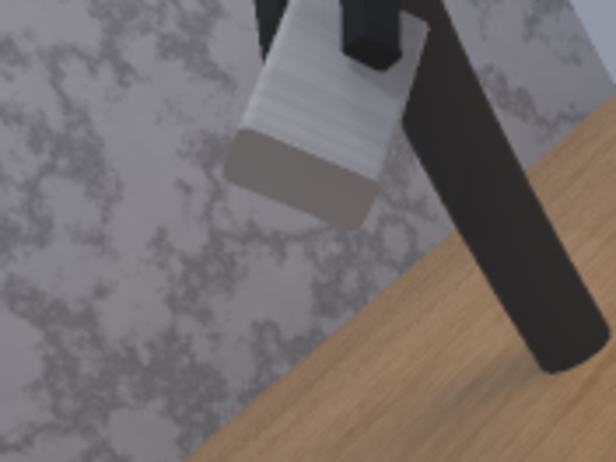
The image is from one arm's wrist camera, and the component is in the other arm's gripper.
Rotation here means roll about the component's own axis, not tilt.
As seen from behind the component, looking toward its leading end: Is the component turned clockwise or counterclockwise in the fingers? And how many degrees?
18° clockwise
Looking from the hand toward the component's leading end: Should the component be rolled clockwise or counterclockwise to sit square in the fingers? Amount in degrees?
18° counterclockwise
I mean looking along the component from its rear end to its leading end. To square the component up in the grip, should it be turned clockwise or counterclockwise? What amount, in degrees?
18° counterclockwise
